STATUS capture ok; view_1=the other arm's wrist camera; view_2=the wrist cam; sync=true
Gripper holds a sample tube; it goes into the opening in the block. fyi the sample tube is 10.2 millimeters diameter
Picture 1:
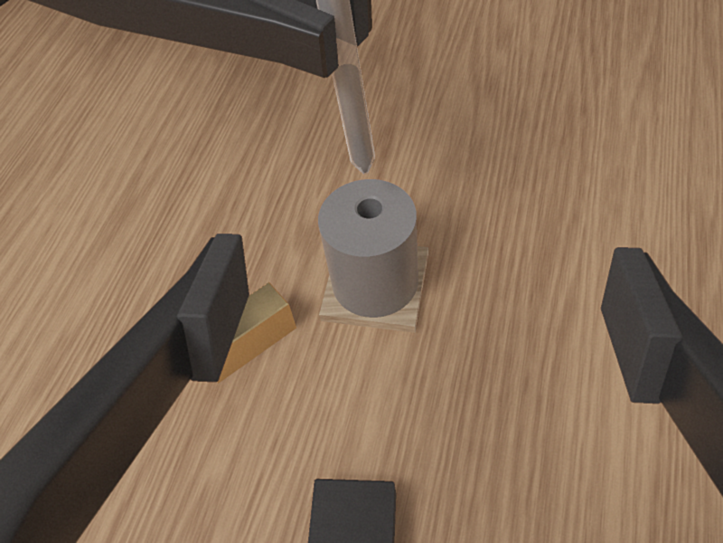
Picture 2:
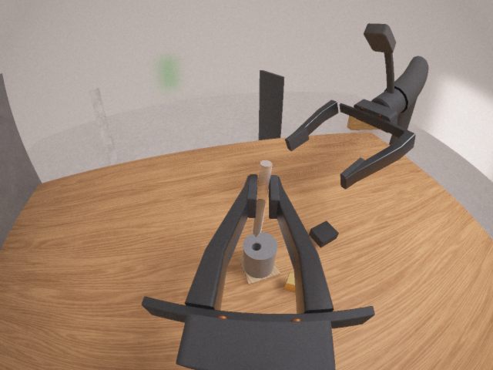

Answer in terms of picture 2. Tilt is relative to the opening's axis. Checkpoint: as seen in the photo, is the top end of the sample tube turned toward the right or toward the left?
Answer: right
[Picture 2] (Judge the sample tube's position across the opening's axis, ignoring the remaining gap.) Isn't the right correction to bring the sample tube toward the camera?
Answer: No
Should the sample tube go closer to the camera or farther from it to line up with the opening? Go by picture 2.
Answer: Farther
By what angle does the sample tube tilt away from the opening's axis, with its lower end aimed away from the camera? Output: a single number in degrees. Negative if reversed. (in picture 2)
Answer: 0
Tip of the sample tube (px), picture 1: [365, 171]
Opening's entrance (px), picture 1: [369, 207]
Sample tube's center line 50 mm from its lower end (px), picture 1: [348, 83]
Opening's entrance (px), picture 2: [256, 246]
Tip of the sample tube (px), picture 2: [255, 236]
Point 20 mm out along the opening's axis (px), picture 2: [256, 236]
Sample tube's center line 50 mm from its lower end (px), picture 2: [260, 205]
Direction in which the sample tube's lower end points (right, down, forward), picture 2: [-0.06, 0.79, 0.62]
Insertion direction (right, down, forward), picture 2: [0.01, 0.79, 0.61]
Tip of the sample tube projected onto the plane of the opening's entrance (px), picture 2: [255, 246]
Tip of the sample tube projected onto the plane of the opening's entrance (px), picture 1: [369, 204]
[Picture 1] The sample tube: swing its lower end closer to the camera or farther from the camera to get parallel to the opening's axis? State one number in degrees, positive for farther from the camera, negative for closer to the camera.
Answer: -3
